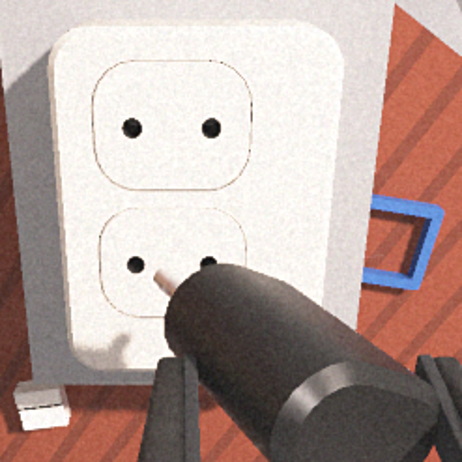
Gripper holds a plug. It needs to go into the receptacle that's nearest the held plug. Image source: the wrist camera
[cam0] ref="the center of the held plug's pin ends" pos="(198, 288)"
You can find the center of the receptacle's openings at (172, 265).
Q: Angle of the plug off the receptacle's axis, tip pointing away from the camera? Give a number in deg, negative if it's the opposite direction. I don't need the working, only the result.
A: -2

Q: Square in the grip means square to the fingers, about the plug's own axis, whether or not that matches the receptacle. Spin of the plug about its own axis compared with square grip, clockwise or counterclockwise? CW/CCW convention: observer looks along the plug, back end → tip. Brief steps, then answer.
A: Across its tip, its midline runs from (195, 297) to (202, 279)
Square in the fingers, that would run from (198, 297) to (199, 279)
So it's rolled about 26° clockwise
So: Clockwise

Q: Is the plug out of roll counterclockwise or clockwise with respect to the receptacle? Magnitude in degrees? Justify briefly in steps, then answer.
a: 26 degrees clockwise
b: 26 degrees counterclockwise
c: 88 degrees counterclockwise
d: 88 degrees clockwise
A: Across its tip, its midline runs from (195, 297) to (202, 279)
Matched to the receptacle, that would run from (198, 297) to (199, 279)
So it's rolled about 26° clockwise
So: a

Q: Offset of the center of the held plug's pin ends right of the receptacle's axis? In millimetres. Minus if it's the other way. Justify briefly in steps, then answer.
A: Tip at (198, 288), receptacle at (172, 265)
Gap along the axis ≈ 34.8 mm
Pushed straight in, it lands at (195, 236)
Its miss has a component of 24.0 px right
Scale that way ≈ 3.88 px/mm
Offset = 24.0 / 3.88 = 6.2 mm
So: +6.2

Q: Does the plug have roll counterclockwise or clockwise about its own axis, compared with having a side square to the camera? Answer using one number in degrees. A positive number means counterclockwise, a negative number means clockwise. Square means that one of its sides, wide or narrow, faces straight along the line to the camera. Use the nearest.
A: +20

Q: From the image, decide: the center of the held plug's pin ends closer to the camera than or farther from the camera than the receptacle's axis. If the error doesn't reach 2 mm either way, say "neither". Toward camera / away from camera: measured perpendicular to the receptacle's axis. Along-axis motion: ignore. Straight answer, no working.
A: Closer

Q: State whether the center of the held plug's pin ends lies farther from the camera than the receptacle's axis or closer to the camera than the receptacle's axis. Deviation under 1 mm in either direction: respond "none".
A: Closer

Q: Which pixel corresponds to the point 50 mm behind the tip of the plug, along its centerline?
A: (324, 401)

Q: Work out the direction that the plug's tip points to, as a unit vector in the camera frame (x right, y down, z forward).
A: [-0.39, -0.45, 0.80]

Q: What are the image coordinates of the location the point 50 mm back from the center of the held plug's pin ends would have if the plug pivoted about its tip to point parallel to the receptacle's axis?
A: (206, 408)

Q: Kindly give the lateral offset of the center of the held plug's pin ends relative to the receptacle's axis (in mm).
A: 9.8 mm
